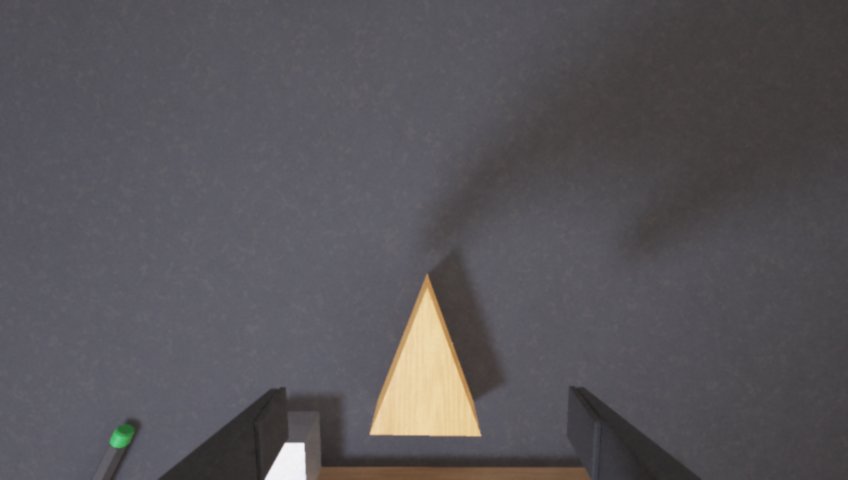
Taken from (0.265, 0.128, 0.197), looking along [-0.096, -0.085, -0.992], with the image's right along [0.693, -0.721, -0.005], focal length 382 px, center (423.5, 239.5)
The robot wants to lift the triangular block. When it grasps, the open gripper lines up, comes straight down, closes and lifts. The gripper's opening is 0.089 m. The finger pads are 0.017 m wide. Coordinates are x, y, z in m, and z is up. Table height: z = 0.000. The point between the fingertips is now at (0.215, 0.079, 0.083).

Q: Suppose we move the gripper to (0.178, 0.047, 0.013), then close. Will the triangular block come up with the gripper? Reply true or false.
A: true

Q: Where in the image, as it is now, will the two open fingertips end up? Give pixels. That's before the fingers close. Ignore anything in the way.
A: (337, 422) and (509, 421)

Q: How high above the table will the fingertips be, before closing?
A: 0.013 m

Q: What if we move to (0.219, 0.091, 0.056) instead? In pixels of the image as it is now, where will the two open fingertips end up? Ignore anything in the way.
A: (297, 346) and (528, 345)

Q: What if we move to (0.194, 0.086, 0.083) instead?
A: (229, 441) and (504, 440)

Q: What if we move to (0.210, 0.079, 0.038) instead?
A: (317, 360) and (521, 359)

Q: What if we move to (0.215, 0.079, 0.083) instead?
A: (288, 411) and (568, 410)
